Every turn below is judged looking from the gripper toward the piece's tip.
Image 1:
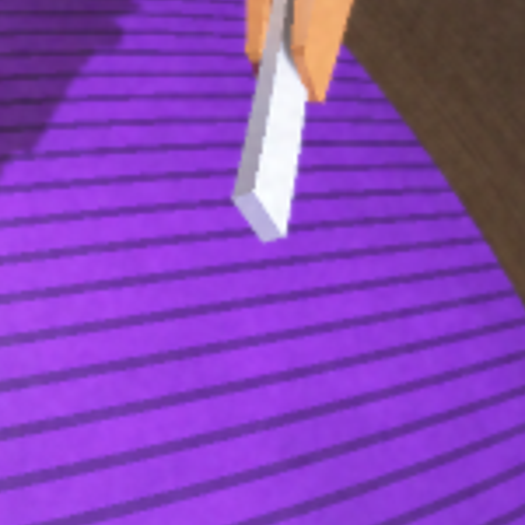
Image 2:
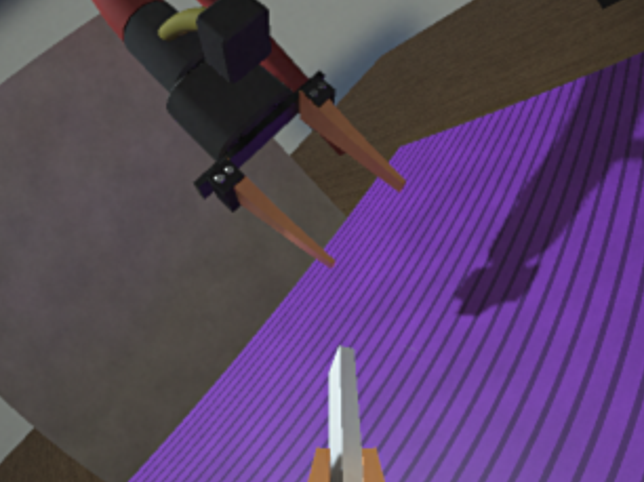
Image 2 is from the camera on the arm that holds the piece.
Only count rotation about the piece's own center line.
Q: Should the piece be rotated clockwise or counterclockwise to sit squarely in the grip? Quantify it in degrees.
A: counterclockwise, 17°

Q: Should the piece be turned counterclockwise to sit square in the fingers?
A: yes
